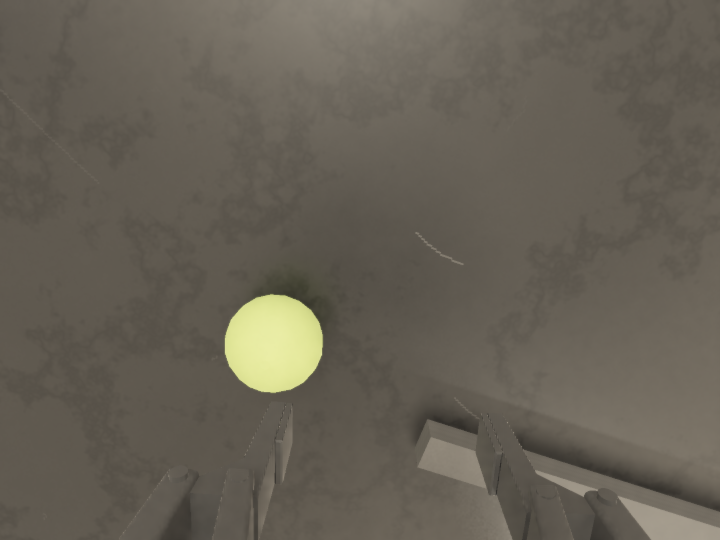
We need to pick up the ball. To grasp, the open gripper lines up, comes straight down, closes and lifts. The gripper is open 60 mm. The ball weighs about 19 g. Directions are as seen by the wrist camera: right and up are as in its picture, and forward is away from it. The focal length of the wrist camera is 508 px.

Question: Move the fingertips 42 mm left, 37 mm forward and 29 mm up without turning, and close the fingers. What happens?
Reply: It's held firmly, and lifts cleanly.

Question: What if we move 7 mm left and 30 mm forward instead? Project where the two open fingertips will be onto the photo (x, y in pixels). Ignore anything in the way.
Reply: [285, 399] and [441, 407]
